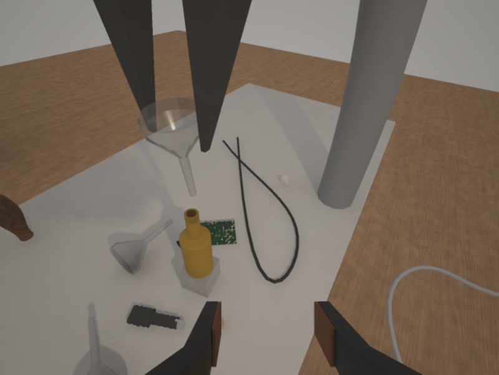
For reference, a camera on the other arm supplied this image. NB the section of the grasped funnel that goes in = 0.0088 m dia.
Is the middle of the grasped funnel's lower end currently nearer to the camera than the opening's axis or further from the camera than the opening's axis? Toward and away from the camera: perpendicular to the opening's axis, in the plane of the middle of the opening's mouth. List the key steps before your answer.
Tip at (193, 193), opening at (191, 213)
Gap along the axis ≈ 19.7 mm
Pushed straight in, it lands at (195, 207)
Its miss has a component of 5.0 px further from the camera
Scale that way ≈ 0.71 px/mm
Offset = 5.0 / 0.71 = 7.0 mm
So: further
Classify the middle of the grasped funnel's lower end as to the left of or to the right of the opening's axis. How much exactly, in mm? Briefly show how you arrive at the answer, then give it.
Tip at (193, 193), opening at (191, 213)
Gap along the axis ≈ 19.7 mm
Pushed straight in, it lands at (195, 207)
Its miss has a component of 4.5 px to the right
Scale that way ≈ 0.99 px/mm
Offset = 4.5 / 0.99 = 4.5 mm
So: 4.5 mm right
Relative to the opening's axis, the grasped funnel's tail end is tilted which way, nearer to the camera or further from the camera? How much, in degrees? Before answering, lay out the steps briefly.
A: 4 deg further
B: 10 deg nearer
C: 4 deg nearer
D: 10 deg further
If it were straight, the grasped funnel would be seen about 47° from end-on
It's seen about 43° from end-on
Its tail end leans 47 - 43 = 4° nearer to the camera, so its tip points further from the camera
So: C
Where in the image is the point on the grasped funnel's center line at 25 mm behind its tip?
(188, 176)
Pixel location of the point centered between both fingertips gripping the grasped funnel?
(177, 140)
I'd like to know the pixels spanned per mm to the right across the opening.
1.0
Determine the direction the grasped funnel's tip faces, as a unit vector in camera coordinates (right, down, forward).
[0.03, 0.67, 0.74]
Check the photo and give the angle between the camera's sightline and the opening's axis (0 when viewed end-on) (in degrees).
43
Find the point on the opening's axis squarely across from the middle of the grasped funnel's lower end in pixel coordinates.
(189, 199)
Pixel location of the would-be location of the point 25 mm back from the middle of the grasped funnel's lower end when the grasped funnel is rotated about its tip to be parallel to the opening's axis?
(190, 174)
